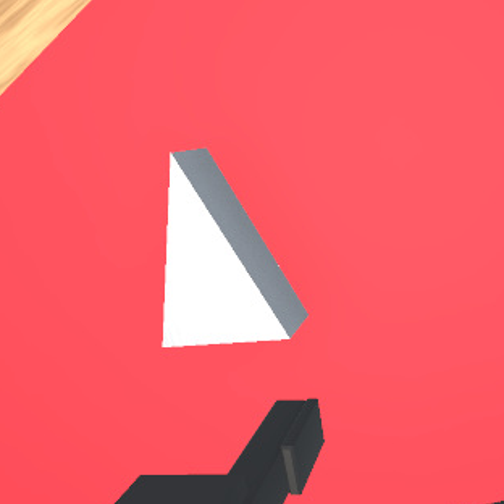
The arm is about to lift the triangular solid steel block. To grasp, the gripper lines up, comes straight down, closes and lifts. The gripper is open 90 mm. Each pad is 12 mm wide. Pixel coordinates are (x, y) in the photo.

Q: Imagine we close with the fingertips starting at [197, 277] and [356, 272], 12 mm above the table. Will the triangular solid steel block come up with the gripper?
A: No.
